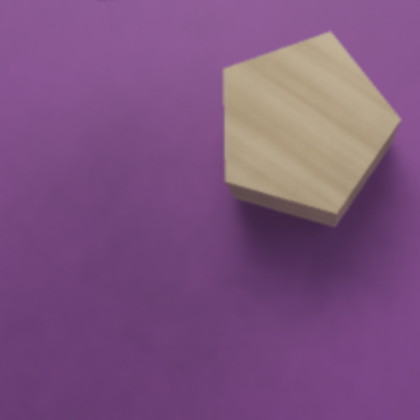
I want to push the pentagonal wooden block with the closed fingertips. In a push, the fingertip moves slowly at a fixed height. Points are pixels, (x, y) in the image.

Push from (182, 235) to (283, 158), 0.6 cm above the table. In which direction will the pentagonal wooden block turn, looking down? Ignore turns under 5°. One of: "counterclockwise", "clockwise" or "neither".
neither
